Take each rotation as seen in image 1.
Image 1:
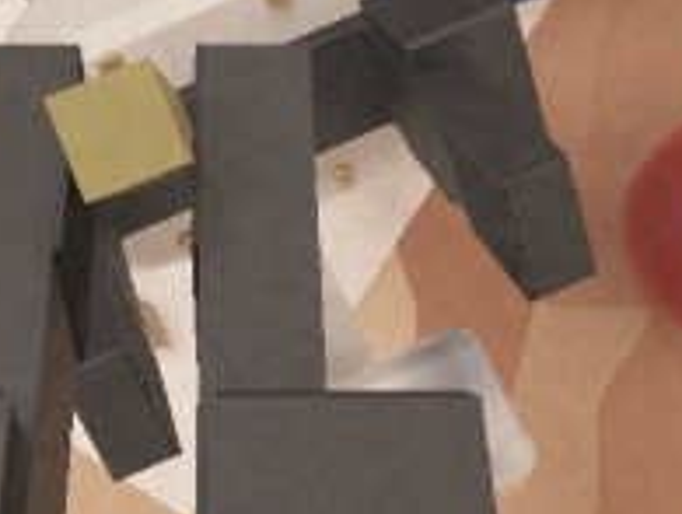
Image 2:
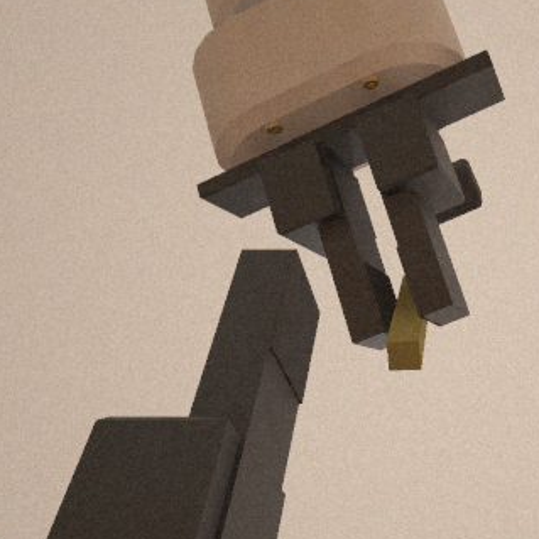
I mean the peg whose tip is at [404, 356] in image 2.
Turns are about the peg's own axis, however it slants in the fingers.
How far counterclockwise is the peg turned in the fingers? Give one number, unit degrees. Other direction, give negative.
21.8
